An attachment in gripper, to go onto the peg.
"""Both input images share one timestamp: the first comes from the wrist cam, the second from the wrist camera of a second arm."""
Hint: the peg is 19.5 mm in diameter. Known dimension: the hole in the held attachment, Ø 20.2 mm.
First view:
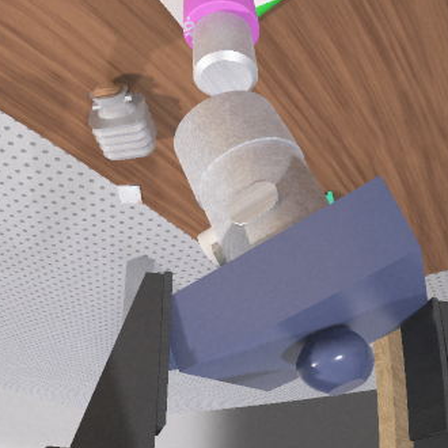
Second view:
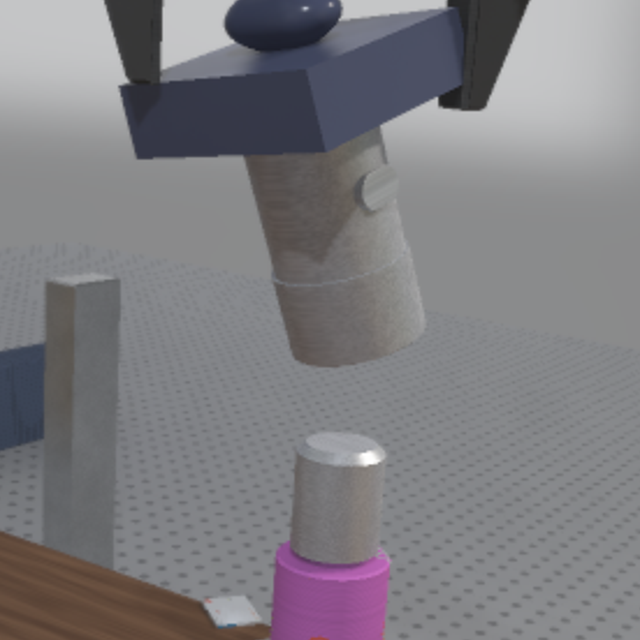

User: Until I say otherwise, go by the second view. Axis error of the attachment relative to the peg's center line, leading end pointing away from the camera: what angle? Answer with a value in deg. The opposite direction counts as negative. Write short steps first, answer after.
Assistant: If it were straight, the attachment would be seen about 78° from end-on
It's seen about 69° from end-on
Its back end leans 78 - 69 = 9° toward the camera, so its leading end points away from the camera
So: 9

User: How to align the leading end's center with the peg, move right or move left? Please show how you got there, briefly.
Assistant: Leading end at (358, 338), peg at (342, 442)
Gap along the axis ≈ 23.5 mm
Pushed straight on, it lands at (350, 444)
Its miss has a component of 8.4 px right
Scale that way ≈ 4.65 px/mm
Offset = 8.4 / 4.65 = 1.8 mm
So: left

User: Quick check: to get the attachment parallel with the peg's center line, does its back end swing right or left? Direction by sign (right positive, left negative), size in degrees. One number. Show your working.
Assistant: Leading end at (358, 338)
50 mm back along its center line: (303, 104)
If it were straight, that would be at (378, 95)
The difference has a component of 73.0 px left
At about 5.09 px/mm, that's 73.0 / 5.09 = 14.3 mm
Its back end leans asin(14.3 / 50) = 17° that way, so its leading end points right
So: 17
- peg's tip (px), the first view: (226, 79)
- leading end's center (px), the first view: (225, 132)
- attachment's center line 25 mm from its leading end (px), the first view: (263, 202)
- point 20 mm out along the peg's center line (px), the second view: (349, 353)
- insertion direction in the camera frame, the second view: [-0.09, 0.96, 0.25]
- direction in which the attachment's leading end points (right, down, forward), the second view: [0.20, 0.89, 0.41]
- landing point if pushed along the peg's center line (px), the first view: (221, 76)

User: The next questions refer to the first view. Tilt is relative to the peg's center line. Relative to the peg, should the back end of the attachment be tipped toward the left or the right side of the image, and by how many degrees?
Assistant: Toward the left side, 19 degrees

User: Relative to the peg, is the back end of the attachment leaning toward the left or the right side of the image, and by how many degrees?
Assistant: Toward the right side, 19 degrees

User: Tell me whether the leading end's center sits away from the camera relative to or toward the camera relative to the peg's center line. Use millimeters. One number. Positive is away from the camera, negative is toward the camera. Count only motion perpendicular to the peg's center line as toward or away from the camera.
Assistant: -1.4

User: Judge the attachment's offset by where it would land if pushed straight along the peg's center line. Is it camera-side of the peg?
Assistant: Yes.
